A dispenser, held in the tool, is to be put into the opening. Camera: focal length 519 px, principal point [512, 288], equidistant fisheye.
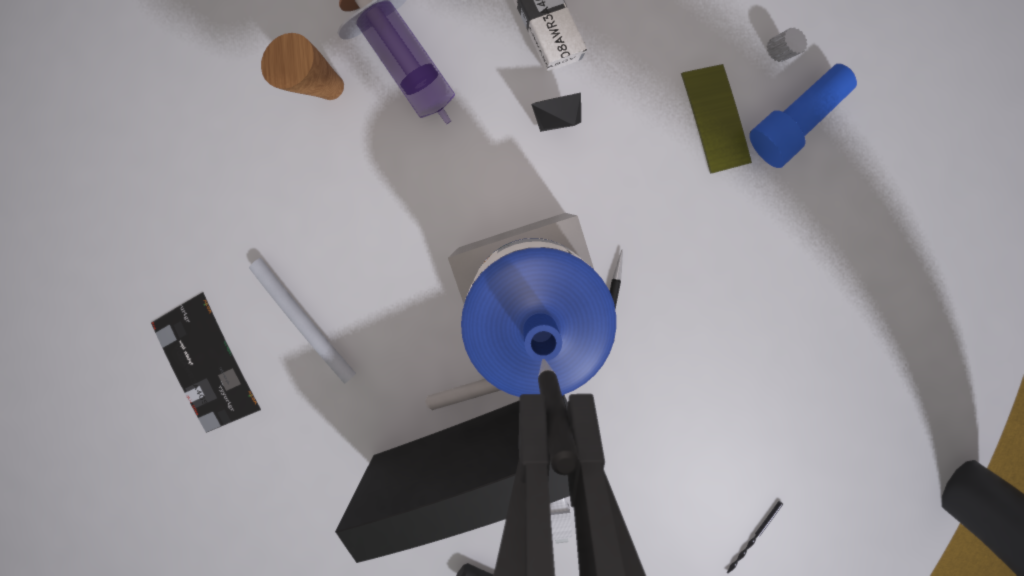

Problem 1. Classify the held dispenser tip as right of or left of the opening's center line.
left
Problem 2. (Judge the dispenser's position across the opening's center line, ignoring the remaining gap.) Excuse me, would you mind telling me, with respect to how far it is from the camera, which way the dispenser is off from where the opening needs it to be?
Too far from the camera
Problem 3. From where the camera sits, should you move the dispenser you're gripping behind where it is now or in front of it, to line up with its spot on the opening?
In front
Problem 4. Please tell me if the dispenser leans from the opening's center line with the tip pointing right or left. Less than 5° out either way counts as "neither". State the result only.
neither
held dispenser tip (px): [543, 360]
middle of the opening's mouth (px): [543, 343]
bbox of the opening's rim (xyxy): [530, 331, 556, 355]
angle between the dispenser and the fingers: 21°
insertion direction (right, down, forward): [-0.01, -0.17, 0.99]
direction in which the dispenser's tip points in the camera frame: [-0.01, -0.17, 0.99]
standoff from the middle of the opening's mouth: 9.4 mm
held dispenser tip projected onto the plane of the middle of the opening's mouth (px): [541, 351]
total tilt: 0°
